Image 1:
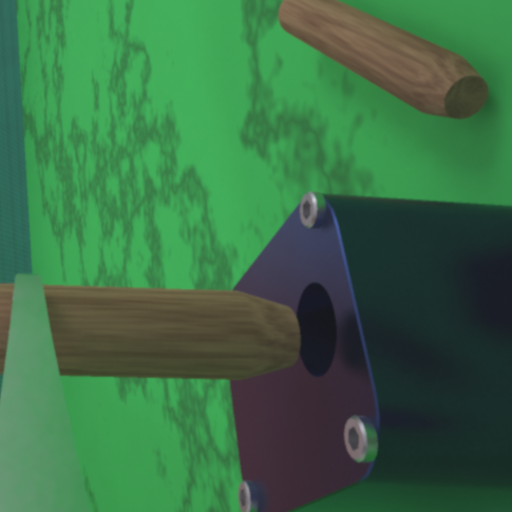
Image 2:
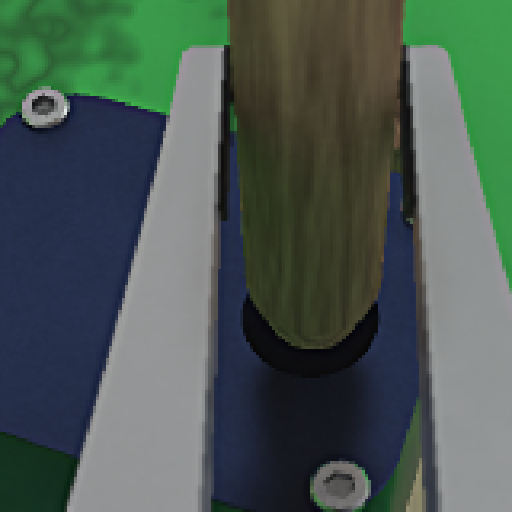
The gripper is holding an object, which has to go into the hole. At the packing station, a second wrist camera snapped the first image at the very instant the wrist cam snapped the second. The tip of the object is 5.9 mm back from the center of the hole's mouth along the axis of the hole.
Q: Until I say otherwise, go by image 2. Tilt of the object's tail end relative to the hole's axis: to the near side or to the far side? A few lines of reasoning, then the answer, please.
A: Tip at (313, 310)
50 mm back along its center line: (315, 65)
If it were straight, that would be at (316, 51)
The difference has a component of 13.8 px to the near side
At about 8.4 px/mm, that's 13.8 / 8.4 = 1.6 mm
Its tail end leans asin(1.6 / 50) = 2° that way, so its tip points to the far side
So: near side

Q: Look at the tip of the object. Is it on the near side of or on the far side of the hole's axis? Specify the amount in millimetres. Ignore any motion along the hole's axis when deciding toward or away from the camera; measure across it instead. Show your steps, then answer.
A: Image 2: tip at (313, 310), hole at (310, 317)
Image 1: tip at (287, 336), hole at (315, 329)
Let g be the gap along the axis, d the offset away from image 2's camera, and s the offset to the right in image 2
s ≈ 0.4 mm
In image 2 it looks 0.9 mm out along the axis: 0.48 g + 0.88 d = 0.9
In image 1 it looks 4.7 mm out along the axis: 0.91 g + 0.25 d - 0.32 s = 4.7
Solving: g = 5.9 mm, d = -2.2 mm
So: near side, 2.2 mm

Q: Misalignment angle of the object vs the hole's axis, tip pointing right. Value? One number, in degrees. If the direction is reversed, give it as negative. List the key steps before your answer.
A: Tip at (313, 310)
50 mm back along its center line: (315, 65)
If it were straight, that would be at (316, 51)
The difference has a component of 0.9 px left
At about 10.82 px/mm, that's 0.9 / 10.82 = 0.1 mm
Its tail end leans asin(0.1 / 50) = 0° that way
So: 0

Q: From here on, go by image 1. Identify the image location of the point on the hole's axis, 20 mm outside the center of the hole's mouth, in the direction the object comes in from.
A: (207, 322)

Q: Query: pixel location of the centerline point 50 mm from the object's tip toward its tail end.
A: (9, 328)

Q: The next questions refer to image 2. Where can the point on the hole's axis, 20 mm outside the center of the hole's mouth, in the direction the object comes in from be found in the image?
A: (311, 233)

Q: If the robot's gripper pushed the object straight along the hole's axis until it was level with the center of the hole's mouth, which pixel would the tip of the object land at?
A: (312, 332)

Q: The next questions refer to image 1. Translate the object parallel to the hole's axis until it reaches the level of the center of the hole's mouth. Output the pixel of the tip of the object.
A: (319, 338)

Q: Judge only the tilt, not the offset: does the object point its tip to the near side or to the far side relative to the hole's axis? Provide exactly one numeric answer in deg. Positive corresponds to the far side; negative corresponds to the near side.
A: 1
